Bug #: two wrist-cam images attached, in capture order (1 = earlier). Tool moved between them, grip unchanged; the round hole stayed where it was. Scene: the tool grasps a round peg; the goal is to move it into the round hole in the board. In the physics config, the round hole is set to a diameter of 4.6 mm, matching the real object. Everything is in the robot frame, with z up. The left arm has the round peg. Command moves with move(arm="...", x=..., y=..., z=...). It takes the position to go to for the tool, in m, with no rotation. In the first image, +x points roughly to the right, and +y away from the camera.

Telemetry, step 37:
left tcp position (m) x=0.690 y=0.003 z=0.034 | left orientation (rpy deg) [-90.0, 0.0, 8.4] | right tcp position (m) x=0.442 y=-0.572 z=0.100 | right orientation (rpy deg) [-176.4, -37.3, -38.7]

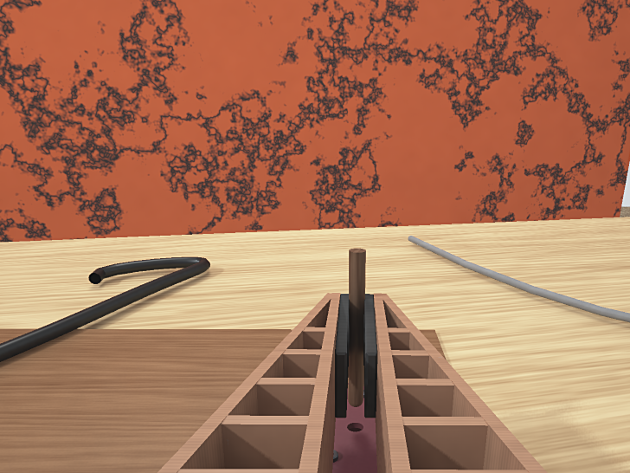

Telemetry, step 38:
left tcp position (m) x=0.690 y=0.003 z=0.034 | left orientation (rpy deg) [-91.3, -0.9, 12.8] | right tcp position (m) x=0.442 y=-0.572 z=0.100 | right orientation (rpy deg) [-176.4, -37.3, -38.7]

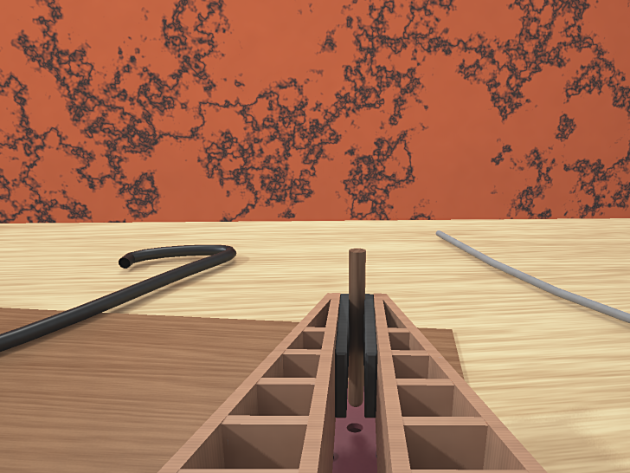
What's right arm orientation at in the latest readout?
[-176.4, -37.3, -38.7]
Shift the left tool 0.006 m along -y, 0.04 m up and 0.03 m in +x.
move(arm="left", x=0.720, y=-0.003, z=0.074)
